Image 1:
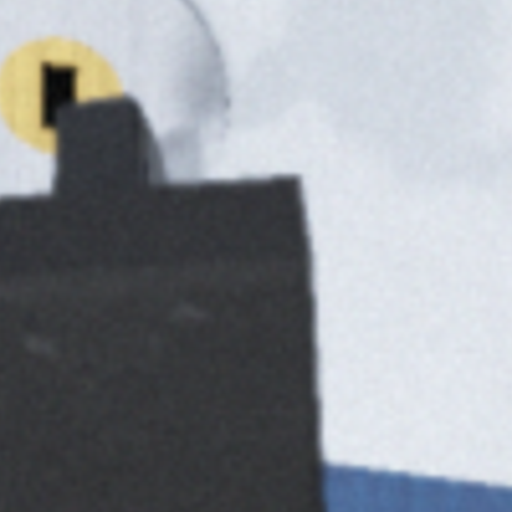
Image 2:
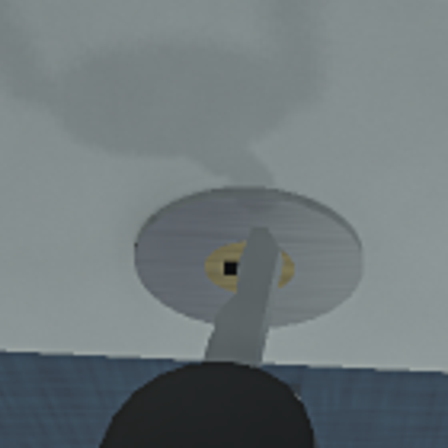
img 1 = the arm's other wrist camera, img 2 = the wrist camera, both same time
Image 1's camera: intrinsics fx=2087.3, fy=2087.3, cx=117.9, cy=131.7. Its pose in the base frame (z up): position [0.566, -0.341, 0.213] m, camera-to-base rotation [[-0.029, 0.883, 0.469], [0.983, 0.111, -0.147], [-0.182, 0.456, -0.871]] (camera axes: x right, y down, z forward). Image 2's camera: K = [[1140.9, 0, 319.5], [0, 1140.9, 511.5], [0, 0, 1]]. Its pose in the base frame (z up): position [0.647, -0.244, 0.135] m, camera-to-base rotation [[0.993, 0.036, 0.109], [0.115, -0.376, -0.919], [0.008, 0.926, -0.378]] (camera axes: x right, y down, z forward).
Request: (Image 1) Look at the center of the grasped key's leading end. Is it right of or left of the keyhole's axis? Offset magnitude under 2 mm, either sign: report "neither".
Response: Right
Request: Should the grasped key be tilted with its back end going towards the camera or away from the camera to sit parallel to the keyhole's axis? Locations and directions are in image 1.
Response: Away
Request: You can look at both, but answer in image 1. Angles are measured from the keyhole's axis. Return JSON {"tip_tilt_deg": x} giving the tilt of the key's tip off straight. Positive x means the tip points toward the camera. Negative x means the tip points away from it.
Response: {"tip_tilt_deg": -10}
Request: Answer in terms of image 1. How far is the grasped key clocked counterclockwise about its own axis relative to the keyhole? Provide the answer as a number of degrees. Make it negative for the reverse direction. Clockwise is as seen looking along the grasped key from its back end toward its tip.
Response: 15
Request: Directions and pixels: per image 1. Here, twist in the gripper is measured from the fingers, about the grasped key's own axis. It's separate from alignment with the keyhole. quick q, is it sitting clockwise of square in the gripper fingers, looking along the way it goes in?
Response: no
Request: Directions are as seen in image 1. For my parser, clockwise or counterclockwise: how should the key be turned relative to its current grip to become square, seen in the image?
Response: clockwise
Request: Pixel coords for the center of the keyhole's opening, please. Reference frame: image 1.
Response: (59, 97)
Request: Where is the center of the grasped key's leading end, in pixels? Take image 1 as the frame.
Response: (185, 135)
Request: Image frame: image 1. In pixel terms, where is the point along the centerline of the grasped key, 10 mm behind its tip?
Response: (169, 170)
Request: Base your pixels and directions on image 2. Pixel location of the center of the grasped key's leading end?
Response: (261, 234)
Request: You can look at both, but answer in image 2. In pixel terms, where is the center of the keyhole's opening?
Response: (249, 268)
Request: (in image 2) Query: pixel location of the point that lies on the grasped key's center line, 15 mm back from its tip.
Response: (238, 335)
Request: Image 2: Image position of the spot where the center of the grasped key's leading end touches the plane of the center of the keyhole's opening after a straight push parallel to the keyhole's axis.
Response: (262, 213)
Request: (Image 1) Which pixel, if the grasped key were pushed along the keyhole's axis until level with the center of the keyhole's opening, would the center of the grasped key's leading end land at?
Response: (190, 120)
